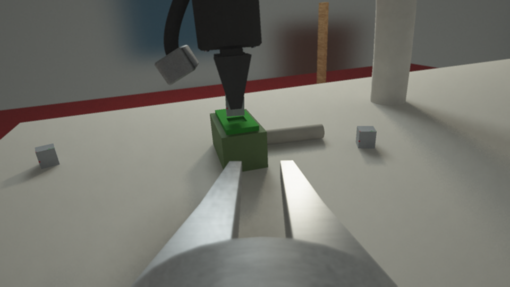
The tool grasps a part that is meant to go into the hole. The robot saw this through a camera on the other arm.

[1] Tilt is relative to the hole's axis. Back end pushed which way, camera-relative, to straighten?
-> Away from the camera.
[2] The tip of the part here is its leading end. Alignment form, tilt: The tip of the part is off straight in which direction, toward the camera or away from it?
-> The tip is off straight by 8.5° away from the camera.
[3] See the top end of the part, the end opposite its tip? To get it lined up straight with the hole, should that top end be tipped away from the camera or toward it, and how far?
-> Away from the camera, 8.5 degrees.
